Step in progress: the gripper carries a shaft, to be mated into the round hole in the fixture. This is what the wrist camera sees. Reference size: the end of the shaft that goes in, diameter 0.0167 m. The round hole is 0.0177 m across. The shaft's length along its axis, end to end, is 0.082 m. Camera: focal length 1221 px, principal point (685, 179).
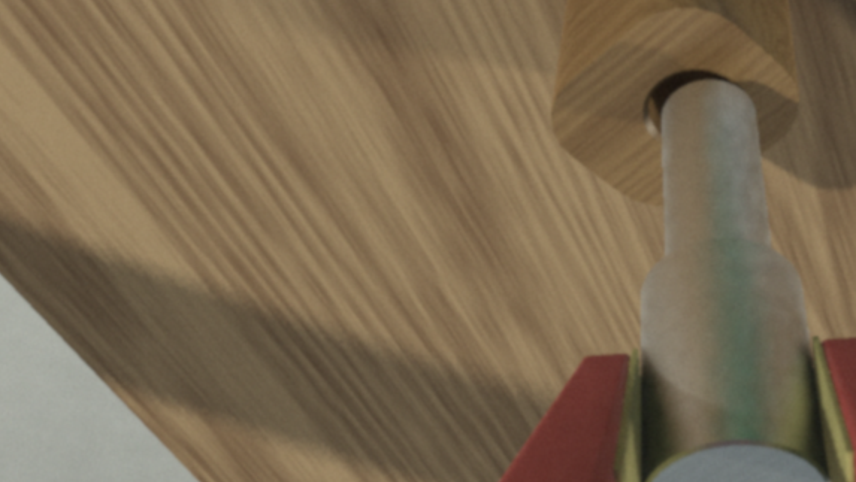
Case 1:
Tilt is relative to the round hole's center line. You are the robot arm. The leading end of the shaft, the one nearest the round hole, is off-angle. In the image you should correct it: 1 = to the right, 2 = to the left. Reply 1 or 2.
1

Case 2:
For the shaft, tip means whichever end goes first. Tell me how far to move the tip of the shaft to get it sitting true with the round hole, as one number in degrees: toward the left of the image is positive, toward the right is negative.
-1.8°

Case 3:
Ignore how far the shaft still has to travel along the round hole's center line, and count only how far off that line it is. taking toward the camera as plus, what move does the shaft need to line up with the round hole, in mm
-3 mm

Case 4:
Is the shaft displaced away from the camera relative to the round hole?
No

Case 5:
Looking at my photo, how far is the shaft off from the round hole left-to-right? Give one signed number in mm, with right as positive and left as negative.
+2 mm

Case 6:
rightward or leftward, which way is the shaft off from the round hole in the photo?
rightward
